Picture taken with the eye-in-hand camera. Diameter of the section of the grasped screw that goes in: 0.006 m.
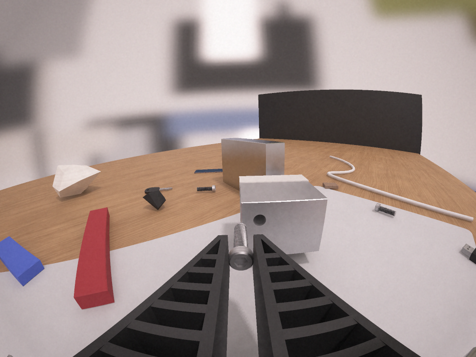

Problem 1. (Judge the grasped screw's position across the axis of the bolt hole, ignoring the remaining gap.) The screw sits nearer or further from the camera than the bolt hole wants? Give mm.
Nearer, 4.1 mm.
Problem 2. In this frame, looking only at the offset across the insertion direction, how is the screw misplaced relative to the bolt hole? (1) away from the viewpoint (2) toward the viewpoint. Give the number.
2
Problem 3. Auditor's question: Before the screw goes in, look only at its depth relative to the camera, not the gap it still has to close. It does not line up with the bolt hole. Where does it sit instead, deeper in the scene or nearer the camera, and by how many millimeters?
Nearer the camera, 4.1 mm
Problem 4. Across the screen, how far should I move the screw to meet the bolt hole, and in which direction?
10.2 mm to the right
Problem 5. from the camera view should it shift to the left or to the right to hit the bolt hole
to the right
